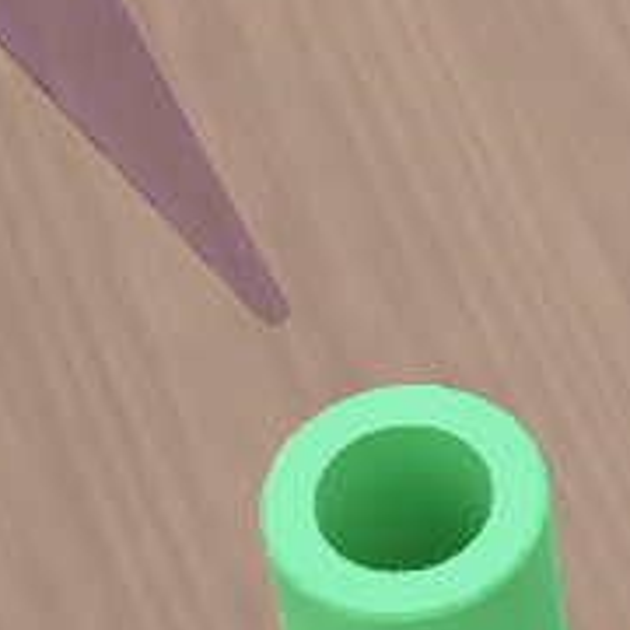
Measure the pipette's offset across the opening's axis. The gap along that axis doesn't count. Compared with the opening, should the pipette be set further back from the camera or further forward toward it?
Further forward
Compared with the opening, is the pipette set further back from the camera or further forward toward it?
Further back
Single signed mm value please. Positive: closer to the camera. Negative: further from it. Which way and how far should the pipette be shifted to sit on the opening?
2
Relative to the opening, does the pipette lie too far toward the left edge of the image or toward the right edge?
It lies too far toward the left edge.
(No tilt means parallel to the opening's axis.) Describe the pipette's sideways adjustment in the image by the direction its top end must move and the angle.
Right, 16°
